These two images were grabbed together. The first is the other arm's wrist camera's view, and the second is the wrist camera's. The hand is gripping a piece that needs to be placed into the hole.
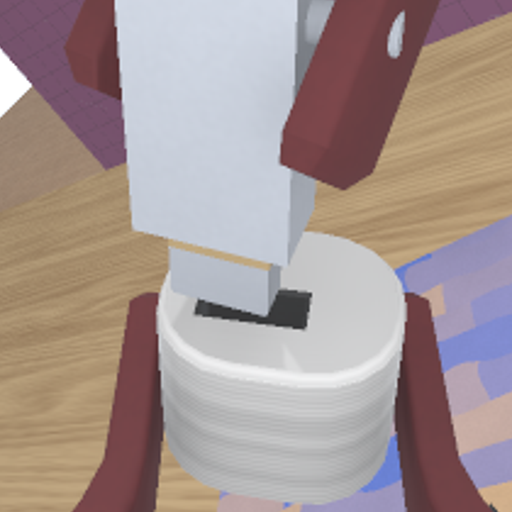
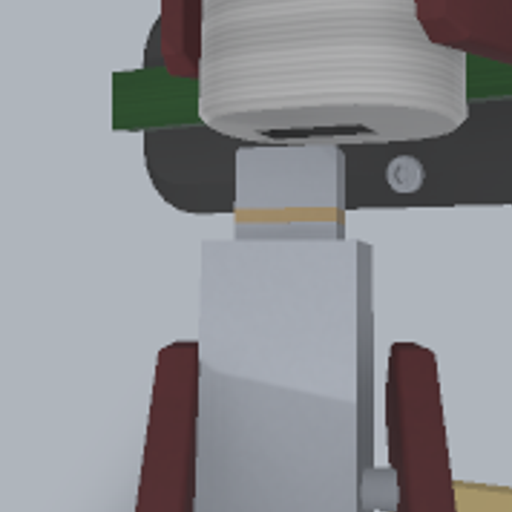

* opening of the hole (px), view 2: [315, 132]
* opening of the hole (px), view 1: [253, 303]
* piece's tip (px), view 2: [291, 149]
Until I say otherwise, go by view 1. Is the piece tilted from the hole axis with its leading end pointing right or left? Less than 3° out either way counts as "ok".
ok
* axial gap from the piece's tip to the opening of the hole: 1 mm
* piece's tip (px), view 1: [225, 291]
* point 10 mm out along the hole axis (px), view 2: [314, 248]
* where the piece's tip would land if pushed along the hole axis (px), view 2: [291, 134]
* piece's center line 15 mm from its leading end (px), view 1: [224, 150]
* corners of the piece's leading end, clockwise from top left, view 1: [189, 267], [277, 289], [265, 316], [173, 292]
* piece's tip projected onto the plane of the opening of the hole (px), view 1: [226, 302]
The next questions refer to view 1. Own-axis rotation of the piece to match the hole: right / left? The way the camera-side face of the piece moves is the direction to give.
right
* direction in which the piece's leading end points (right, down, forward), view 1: [-0.02, 0.87, 0.50]
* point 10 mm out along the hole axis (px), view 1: [254, 214]
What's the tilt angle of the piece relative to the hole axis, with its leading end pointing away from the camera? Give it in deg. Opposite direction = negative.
0
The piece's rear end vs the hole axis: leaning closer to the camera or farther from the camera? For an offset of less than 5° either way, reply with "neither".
neither
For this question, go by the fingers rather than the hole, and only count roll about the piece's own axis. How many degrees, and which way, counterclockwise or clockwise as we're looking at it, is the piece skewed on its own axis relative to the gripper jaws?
15 degrees counterclockwise
